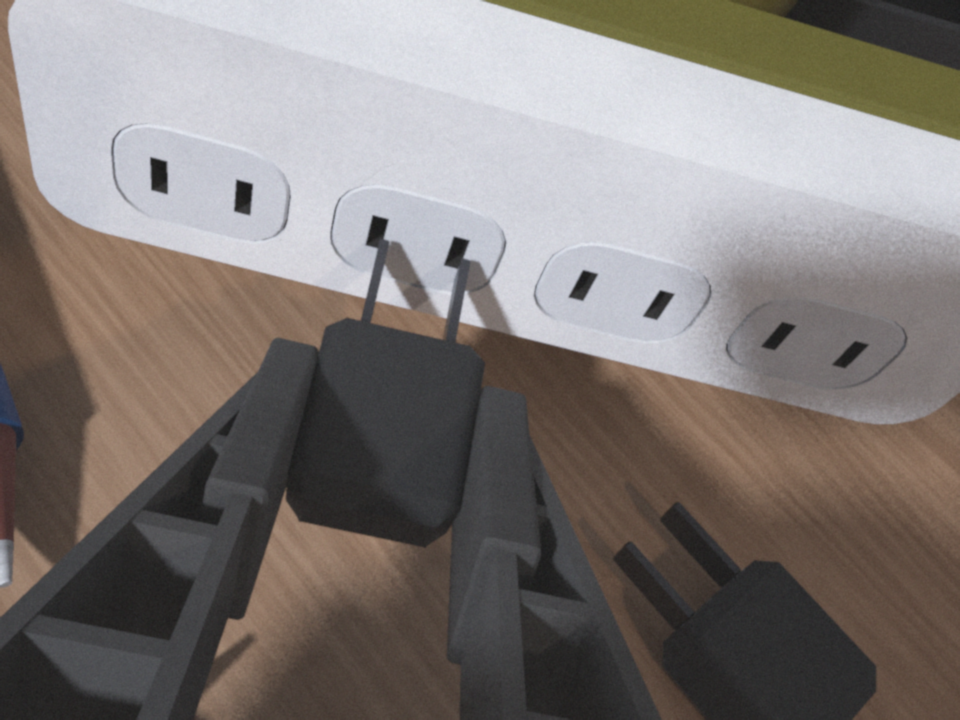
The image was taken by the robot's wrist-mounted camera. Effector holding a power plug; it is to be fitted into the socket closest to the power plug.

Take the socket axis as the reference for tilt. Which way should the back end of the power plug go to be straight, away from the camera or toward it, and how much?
Toward the camera, 7.8 degrees.
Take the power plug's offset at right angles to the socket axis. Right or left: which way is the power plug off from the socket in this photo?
It's off to the right.
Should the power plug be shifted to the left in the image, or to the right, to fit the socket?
It should be shifted to the left.
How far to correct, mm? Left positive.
1 mm
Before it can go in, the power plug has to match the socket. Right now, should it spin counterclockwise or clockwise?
clockwise
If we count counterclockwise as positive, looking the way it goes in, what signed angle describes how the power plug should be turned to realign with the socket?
-1.5°
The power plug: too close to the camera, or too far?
Too far
